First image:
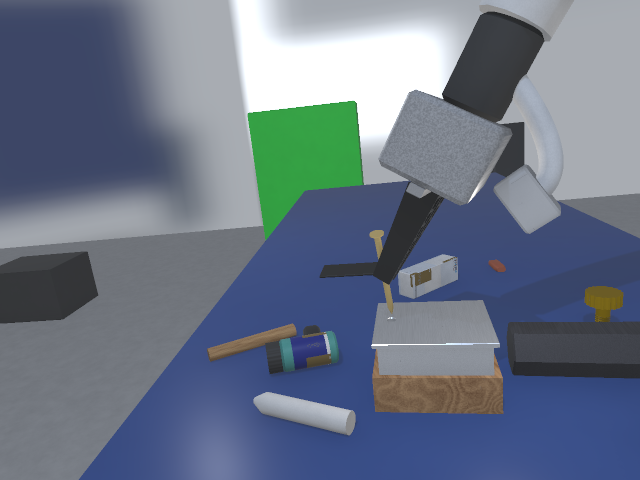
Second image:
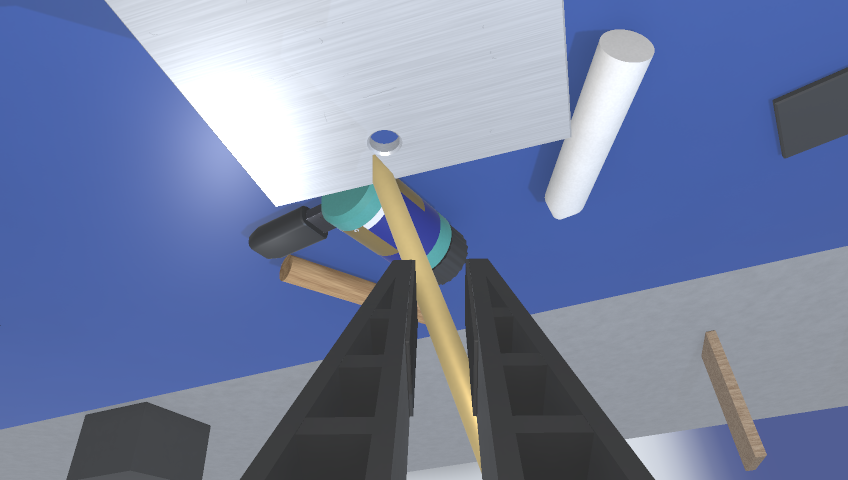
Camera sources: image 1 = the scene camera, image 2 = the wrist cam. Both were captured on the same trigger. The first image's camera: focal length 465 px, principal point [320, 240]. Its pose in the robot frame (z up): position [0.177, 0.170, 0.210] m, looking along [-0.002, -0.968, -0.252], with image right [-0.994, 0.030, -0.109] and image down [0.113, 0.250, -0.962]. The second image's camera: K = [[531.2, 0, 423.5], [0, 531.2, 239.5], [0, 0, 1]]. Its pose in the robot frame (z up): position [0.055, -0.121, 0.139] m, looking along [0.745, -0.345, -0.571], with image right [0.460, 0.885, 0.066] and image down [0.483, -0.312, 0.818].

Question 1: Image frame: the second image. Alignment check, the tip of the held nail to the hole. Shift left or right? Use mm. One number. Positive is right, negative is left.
2.4
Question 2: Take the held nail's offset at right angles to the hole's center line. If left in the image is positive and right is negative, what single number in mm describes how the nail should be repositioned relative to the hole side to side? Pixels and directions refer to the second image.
-2.4 mm
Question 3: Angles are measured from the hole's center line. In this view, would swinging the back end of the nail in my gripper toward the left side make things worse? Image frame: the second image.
No
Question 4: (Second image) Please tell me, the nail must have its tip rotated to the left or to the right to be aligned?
To the right.
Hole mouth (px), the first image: [391, 319]
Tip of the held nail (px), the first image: [391, 313]
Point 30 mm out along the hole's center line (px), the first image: [388, 283]
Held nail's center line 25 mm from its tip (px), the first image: [387, 288]
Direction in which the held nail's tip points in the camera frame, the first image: [0.22, 0.86, 0.46]
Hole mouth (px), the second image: [384, 143]
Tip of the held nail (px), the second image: [373, 155]
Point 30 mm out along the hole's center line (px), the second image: [388, 255]
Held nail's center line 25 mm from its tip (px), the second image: [409, 245]
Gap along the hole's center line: 3.6 mm
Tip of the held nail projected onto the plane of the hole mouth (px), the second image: [373, 143]
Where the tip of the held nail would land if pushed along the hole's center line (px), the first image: [392, 318]
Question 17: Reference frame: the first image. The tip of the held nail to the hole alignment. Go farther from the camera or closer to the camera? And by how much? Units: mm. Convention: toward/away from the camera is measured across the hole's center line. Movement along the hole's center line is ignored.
2.3 mm closer
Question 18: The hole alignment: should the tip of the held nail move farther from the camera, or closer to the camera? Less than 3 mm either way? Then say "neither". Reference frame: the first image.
neither
